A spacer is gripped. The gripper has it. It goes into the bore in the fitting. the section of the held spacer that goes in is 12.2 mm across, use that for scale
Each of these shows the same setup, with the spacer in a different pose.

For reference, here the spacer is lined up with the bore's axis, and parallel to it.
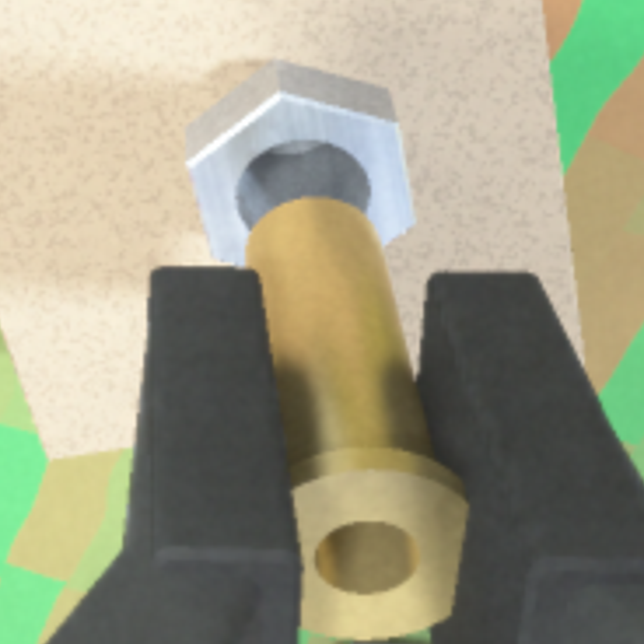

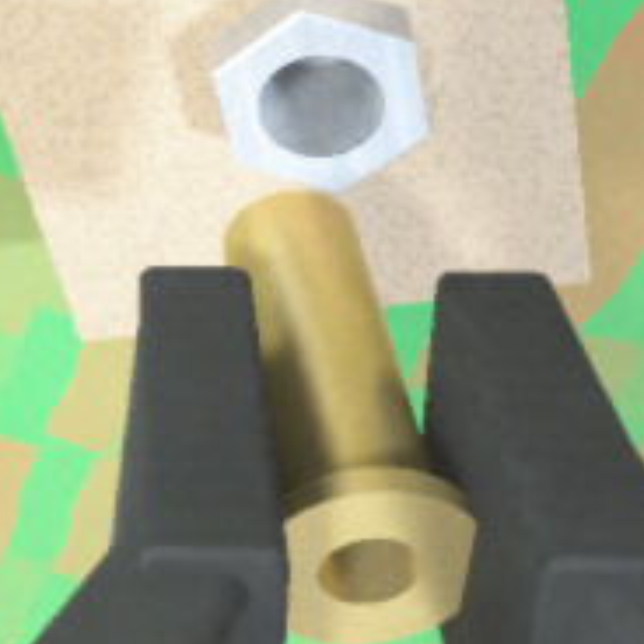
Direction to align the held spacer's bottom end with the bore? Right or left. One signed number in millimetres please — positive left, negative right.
-4
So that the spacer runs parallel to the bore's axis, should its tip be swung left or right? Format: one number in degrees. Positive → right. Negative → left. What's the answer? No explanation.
7
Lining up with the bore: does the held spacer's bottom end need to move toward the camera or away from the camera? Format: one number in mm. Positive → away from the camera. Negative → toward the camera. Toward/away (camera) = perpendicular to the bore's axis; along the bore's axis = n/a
0
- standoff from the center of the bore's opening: 20 mm

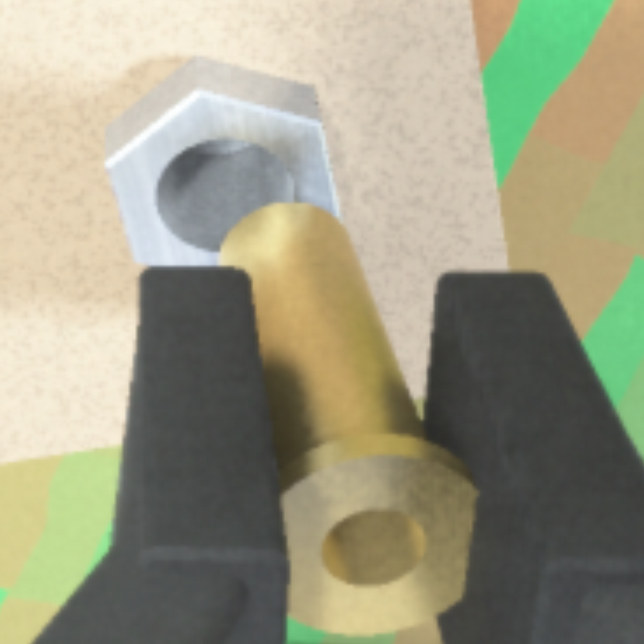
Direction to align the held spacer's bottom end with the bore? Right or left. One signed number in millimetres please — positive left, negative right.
5
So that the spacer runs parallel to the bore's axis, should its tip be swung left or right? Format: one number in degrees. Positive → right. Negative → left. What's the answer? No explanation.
5
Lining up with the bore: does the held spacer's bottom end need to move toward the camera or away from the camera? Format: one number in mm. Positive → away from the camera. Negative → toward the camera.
-4
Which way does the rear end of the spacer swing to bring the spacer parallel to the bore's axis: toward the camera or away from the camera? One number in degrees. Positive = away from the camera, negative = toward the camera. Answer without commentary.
2
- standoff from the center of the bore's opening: 5 mm
